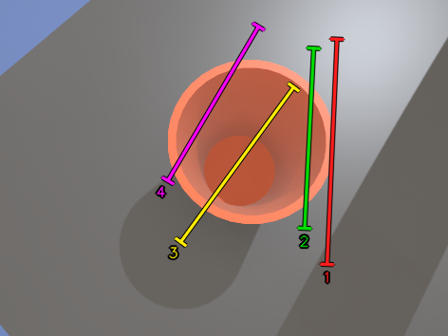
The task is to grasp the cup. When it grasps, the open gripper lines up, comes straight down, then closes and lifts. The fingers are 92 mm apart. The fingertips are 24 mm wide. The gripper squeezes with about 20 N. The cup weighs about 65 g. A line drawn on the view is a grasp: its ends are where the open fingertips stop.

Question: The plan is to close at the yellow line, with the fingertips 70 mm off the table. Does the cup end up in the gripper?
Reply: Yes.
